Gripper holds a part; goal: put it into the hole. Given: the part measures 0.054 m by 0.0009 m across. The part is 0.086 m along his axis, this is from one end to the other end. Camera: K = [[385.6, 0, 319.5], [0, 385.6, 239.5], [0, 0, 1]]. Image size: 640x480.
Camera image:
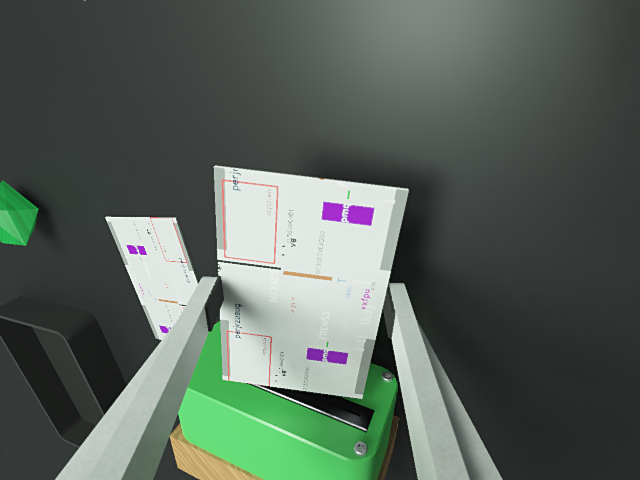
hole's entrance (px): (296, 390)
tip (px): (292, 388)
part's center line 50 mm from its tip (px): (301, 283)
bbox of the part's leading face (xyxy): [226, 378, 358, 398]
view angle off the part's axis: 39°
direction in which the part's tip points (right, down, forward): [-0.09, 0.87, 0.49]
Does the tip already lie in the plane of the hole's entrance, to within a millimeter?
no
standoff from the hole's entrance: 6.9 mm
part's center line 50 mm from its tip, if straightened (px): (290, 281)
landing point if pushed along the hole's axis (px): (292, 400)
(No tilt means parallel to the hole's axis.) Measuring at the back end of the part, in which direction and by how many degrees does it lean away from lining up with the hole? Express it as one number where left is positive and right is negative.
-4°
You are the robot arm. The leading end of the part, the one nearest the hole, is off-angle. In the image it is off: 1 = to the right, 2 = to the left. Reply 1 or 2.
2
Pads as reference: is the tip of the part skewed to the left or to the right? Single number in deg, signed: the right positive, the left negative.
-4
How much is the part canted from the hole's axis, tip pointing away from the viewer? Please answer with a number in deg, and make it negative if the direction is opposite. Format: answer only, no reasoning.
1
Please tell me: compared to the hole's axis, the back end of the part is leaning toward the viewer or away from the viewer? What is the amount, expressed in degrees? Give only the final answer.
toward, 1°
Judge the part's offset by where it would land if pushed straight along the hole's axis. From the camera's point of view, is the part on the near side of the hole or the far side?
The near side.
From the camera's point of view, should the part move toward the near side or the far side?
Toward the far side.
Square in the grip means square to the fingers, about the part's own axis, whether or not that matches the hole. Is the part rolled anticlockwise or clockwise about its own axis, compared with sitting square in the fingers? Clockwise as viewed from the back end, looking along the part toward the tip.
clockwise
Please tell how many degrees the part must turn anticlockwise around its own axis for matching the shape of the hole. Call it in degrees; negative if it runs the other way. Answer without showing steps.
-19
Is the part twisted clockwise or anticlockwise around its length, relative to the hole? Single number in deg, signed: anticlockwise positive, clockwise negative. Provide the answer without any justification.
19
